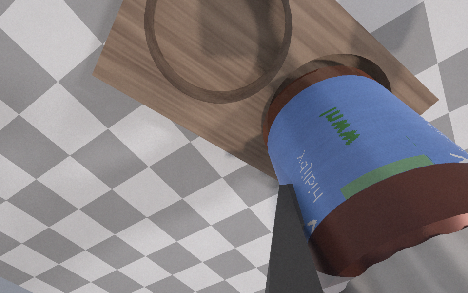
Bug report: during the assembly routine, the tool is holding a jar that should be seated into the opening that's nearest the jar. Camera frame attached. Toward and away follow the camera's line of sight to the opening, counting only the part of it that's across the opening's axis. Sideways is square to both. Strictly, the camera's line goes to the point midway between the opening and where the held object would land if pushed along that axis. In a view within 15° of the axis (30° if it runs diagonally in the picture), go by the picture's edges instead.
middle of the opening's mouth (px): (328, 116)

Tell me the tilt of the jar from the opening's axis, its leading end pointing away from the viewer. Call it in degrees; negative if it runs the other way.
-8.6

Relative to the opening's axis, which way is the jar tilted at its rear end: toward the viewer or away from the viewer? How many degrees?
away, 8.6°
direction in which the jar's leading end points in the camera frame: [-0.13, -0.63, 0.77]
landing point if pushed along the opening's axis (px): (316, 116)

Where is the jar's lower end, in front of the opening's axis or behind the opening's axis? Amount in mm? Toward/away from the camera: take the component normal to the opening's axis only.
in front, 4 mm
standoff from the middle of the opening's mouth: 5 mm
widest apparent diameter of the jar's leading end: 116 px
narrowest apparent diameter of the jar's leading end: 83 px

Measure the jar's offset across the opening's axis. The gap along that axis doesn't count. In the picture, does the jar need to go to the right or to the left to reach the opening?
It needs to go to the right.
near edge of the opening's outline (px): (297, 68)
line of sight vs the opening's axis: 33.4°
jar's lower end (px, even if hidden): (319, 121)

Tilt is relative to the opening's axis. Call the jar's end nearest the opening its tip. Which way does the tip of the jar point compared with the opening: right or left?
Left

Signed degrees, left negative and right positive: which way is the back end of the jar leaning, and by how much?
+1.8°
